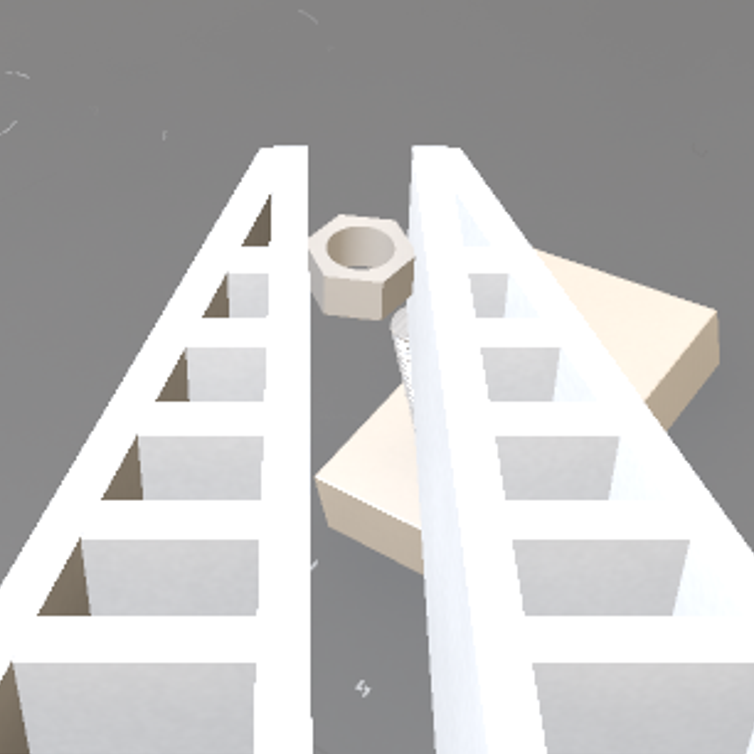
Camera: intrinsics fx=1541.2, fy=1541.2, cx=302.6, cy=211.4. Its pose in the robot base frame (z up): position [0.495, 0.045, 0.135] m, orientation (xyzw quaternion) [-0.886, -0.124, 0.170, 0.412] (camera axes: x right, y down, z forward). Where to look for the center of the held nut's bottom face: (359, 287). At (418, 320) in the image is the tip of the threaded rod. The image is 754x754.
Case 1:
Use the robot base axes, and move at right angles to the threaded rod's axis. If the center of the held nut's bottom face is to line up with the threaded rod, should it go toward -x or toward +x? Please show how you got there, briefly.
Move to the right ≈ 5.0 mm, along [0.89, 0.46, 0.00]
Move away from the viewer ≈ 3.4 mm, along [-0.46, 0.89, 0.00]
x: 5.0 × 0.89 + 3.4 × -0.46 = 2.9 mm
Answer: +x
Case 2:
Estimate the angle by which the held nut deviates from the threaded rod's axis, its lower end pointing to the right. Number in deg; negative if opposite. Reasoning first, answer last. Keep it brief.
Lower end at (359, 287)
10 mm back along its center line: (361, 207)
If it were straight, that would be at (340, 209)
The difference has a component of 21.0 px to the right
At about 10.57 px/mm, that's 21.0 / 10.57 = 2.0 mm
Its top leans asin(2.0 / 10) = 12° that way, so its lower end points to the left
Answer: -12
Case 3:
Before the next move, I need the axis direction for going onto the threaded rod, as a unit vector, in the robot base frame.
[0.00, 0.00, -1.00]
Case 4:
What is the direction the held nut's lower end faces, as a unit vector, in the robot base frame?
[-0.19, -0.07, -0.98]
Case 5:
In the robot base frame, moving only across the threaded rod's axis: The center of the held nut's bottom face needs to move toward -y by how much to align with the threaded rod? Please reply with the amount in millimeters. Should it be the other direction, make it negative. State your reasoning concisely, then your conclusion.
Move to the right ≈ 5.0 mm, along [0.89, 0.46, 0.00]
Move away from the viewer ≈ 3.4 mm, along [-0.46, 0.89, 0.00]
y: 5.0 × 0.46 + 3.4 × 0.89 = 5.3 mm
Answer: -5.3
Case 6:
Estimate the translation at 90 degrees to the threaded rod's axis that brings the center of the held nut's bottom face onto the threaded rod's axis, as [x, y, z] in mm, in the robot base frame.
[2.9, 5.3, 0.0]
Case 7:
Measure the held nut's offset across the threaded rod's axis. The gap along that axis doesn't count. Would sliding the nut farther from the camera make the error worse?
No
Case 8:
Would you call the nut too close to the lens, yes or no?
Yes
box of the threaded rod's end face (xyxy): [390, 301, 445, 339]
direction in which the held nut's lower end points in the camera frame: [0.00, 0.79, 0.61]
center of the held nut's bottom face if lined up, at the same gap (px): (404, 255)
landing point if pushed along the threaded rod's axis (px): (374, 352)
